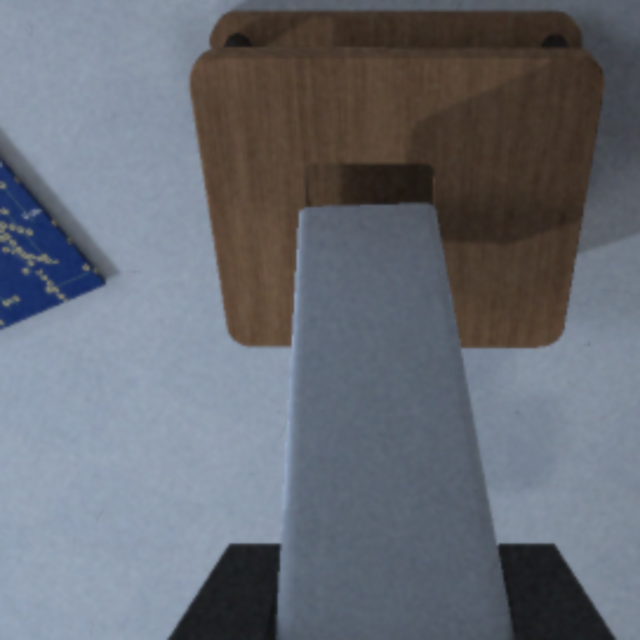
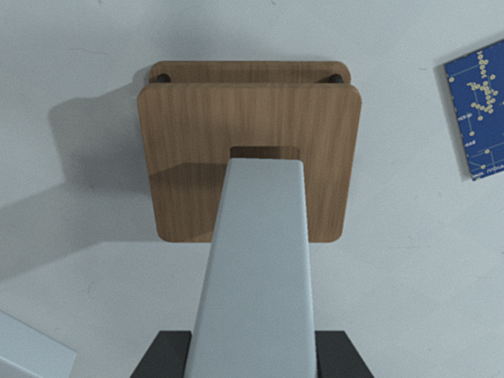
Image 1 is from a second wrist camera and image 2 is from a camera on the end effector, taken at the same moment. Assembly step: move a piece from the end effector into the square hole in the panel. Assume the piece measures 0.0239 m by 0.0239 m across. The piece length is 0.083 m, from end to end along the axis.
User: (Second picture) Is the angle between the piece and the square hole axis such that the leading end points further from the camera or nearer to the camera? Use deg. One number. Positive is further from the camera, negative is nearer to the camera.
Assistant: 3

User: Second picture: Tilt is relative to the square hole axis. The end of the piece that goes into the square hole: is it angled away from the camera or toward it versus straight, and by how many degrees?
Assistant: Away from the camera, 3°

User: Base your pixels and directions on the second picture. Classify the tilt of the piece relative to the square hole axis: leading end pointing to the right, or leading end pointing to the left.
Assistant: right

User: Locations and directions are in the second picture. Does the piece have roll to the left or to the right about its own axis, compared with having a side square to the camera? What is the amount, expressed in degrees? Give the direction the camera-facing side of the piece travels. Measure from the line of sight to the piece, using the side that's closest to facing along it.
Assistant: left, 2 degrees

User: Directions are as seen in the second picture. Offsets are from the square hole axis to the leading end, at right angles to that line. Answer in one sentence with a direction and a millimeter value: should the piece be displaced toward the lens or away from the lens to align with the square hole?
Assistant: It should be displaced 1.7 mm away from the lens.

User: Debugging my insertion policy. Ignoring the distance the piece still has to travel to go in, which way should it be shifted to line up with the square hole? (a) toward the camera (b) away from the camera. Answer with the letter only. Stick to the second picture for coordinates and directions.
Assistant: b

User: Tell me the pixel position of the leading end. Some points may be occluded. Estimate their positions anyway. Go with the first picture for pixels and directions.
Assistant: [368, 257]

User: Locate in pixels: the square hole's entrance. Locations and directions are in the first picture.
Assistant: [370, 219]

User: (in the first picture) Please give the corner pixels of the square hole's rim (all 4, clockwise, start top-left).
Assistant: [303, 162], [435, 163], [431, 271], [311, 270]

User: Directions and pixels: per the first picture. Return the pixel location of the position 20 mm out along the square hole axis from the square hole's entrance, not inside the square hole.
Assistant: [367, 280]

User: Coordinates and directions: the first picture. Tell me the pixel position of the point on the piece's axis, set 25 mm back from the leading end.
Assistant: [374, 351]

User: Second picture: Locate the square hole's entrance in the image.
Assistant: [263, 175]

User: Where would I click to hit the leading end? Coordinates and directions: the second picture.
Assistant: [264, 189]

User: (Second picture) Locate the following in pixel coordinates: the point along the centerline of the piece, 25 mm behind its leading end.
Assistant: [261, 236]

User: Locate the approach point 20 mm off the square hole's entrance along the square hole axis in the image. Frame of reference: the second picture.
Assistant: [265, 211]

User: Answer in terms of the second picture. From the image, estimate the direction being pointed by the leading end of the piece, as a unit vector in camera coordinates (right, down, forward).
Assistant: [0.06, -0.55, 0.84]

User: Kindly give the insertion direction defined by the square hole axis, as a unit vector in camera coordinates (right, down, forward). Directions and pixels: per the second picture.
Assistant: [0.00, -0.58, 0.81]

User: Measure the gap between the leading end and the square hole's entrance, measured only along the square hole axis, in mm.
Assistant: 10.5 mm

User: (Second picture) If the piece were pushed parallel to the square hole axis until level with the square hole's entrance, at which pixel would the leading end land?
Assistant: [264, 171]

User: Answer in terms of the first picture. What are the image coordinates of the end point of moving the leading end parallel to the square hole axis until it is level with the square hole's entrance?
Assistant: [369, 227]
